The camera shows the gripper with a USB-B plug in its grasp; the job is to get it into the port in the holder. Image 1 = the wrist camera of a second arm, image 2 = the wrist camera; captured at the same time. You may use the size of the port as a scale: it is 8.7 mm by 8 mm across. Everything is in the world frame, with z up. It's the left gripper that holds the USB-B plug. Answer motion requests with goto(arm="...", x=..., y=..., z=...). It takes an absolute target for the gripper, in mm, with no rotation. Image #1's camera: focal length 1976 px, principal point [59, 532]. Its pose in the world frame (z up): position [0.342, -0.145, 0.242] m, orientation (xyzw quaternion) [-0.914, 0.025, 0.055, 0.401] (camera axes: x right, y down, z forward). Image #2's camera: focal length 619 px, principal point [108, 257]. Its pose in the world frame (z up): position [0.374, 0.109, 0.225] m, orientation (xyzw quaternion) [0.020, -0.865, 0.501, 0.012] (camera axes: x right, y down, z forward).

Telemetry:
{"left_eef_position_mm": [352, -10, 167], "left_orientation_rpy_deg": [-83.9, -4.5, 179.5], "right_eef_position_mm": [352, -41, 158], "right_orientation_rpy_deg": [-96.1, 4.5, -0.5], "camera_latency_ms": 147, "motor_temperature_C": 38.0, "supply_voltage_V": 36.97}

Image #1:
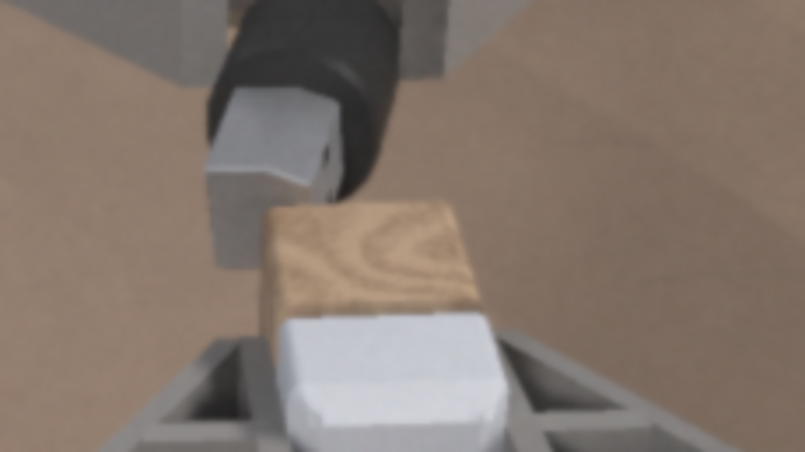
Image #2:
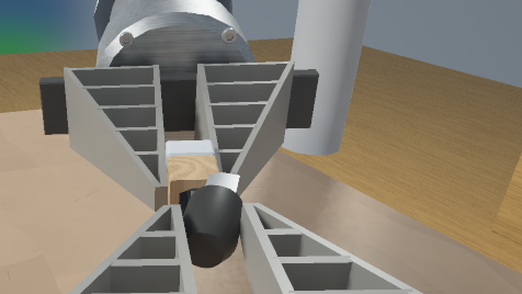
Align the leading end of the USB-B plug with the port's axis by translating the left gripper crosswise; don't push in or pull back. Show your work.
Now at [352, -10, 167]
Move by [6, -1, -6]
x: 352 + 6 = 358
y: -10 - 1 = -11
z: 167 - 6 = 161
Answer: goto(arm="left", x=358, y=-11, z=161)
